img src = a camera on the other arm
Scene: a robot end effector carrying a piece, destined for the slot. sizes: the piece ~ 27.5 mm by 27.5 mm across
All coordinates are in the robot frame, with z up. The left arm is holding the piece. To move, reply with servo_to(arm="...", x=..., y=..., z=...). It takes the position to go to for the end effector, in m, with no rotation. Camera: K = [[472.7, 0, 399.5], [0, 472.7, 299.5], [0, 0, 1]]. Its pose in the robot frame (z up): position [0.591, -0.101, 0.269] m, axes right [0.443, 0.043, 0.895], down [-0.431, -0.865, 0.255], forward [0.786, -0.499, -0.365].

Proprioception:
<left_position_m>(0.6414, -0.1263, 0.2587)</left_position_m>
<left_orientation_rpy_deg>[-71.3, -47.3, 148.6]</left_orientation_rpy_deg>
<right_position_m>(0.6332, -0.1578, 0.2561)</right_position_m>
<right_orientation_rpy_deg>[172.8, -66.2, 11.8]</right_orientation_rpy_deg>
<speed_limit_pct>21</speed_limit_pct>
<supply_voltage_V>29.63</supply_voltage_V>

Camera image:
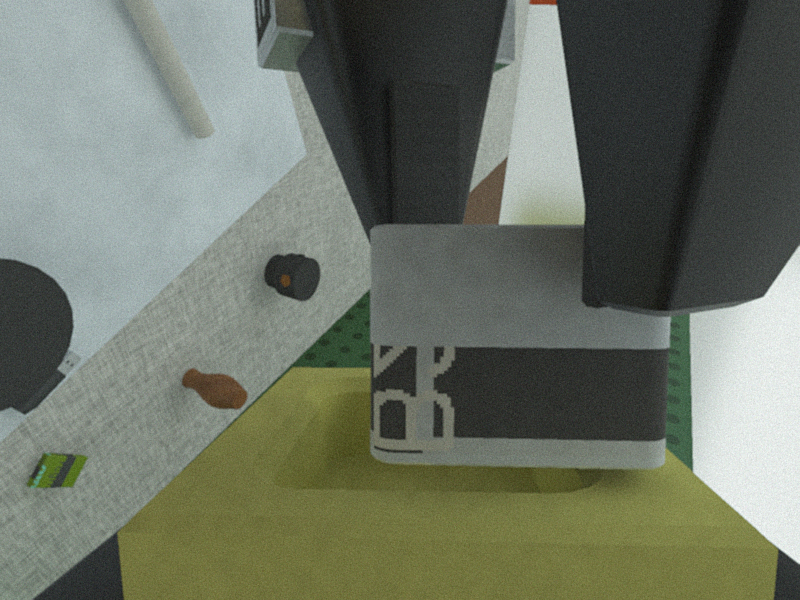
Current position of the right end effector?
(0.6332, -0.1578, 0.2561)

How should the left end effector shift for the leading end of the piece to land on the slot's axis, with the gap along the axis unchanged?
servo_to(arm="left", x=0.6415, y=-0.1285, z=0.2497)

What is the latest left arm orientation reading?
[-71.3, -47.3, 148.6]
